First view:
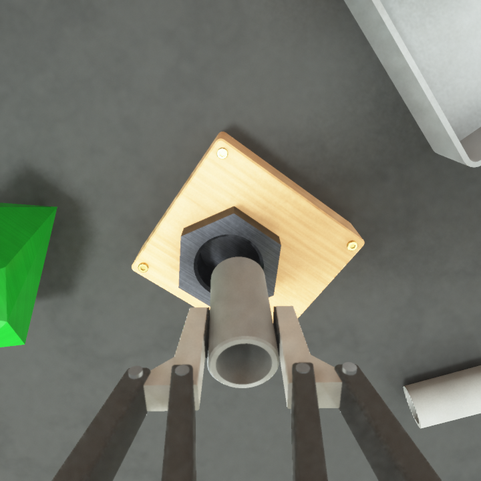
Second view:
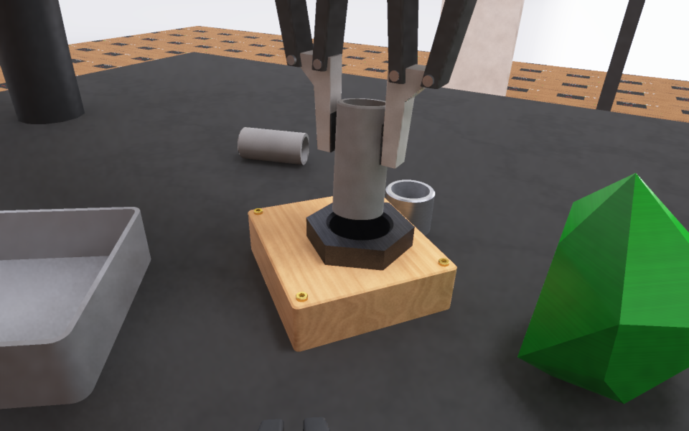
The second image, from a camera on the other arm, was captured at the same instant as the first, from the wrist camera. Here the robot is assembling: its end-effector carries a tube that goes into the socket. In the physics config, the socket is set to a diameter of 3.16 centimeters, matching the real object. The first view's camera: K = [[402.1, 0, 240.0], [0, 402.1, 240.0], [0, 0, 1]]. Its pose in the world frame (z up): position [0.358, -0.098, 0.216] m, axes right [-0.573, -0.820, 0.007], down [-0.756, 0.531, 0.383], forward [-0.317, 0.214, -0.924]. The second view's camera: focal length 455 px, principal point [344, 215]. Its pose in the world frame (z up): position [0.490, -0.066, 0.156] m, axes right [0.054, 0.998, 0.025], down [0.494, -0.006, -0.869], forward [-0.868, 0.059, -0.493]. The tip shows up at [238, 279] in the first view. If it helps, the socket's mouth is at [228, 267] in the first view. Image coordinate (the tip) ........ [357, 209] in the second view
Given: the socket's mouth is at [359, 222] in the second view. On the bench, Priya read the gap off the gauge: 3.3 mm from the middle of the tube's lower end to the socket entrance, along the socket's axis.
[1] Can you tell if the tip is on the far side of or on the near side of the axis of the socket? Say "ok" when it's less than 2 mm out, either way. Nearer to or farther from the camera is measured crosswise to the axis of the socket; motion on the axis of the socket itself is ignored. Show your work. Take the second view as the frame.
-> The second view: tip at [357, 209], socket at [359, 222]
The first view: tip at [238, 279], socket at [228, 267]
Let g be the gap along the axis, d the offset away from the second view's camera, and s the offset to the right in the second view
s ≈ -1.4 mm
In the second view it looks 6.4 mm out along the axis: 0.86 g + 0.5 d = 6.4
In the first view it looks 4.9 mm across the axis (right is positive): 0.53 d - 0.85 s = 4.9
Solving: g = 3.4 mm, d = 7.0 mm
Final answer: far side
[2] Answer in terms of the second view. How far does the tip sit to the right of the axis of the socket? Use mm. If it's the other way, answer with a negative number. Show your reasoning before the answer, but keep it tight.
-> Tip at [357, 209], socket at [359, 222]
Gap along the axis ≈ 3.3 mm
Pushed straight in, it lands at [357, 215]
Its miss has a component of 2.7 px left
Scale that way ≈ 1.92 px/mm
Offset = 2.7 / 1.92 = 1.4 mm
Final answer: -1.4
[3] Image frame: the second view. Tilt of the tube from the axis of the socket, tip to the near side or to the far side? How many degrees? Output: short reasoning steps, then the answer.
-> If it were straight, the tube would be seen about 61° from end-on
It's seen about 68° from end-on
Its rear end leans 68 - 61 = 7° to the far side, so its tip points to the near side
Final answer: 7° to the near side
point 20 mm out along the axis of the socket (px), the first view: [227, 286]
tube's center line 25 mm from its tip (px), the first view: [240, 312]
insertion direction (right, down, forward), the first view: [-0.01, -0.38, 0.92]
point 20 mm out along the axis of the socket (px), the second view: [361, 187]
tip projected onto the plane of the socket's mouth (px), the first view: [238, 276]
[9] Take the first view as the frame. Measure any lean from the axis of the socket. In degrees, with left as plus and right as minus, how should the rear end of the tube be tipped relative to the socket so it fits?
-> +2°
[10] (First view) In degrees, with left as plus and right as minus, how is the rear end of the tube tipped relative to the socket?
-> -2°
